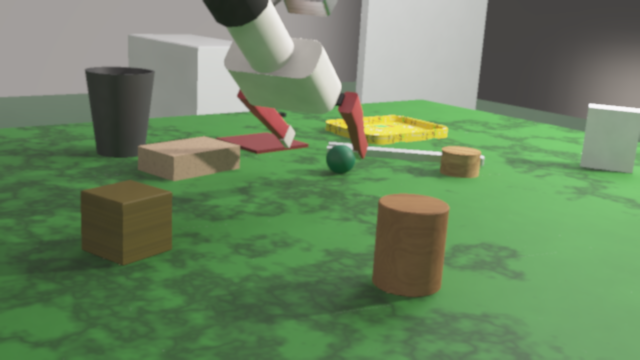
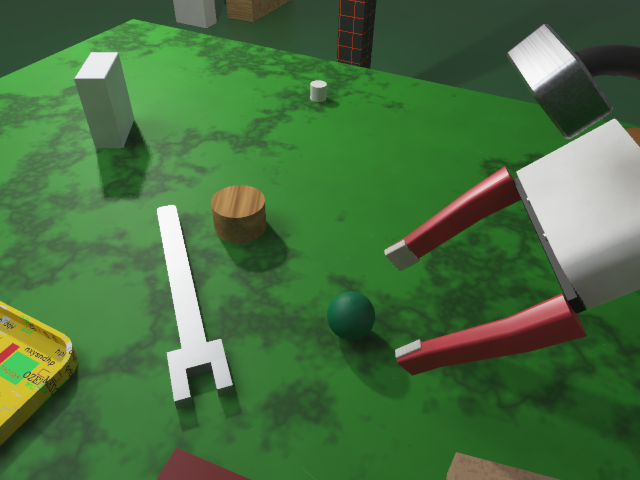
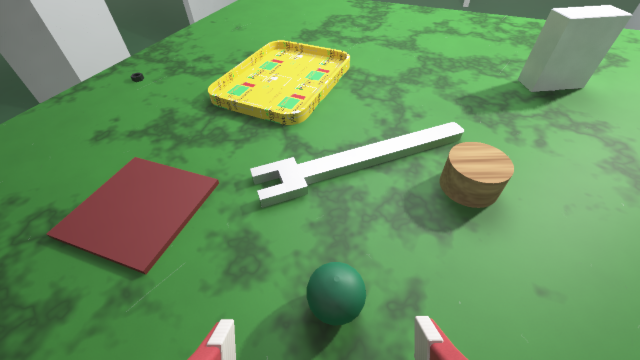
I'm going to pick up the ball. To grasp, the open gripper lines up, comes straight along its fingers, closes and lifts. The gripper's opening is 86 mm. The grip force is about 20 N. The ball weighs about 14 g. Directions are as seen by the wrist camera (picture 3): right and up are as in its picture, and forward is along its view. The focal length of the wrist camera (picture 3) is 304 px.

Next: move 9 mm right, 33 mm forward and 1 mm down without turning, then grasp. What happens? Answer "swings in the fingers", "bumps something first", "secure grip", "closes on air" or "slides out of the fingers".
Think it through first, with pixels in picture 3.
Open fingertips: (266, 312) and (411, 310)
Their height above the table: 13 mm
Way in: clear.
The fingers overlap it by 14 mm from their tips.
Width at the pads: 33 mm
Once gripped, the pads press on it about 20° from head-on.
Weight: about 14 g
Center of mass: (336, 292)
The pads can hold that.
Answer: secure grip

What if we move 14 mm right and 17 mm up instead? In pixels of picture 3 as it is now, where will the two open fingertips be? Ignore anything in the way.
(263, 304) and (442, 301)
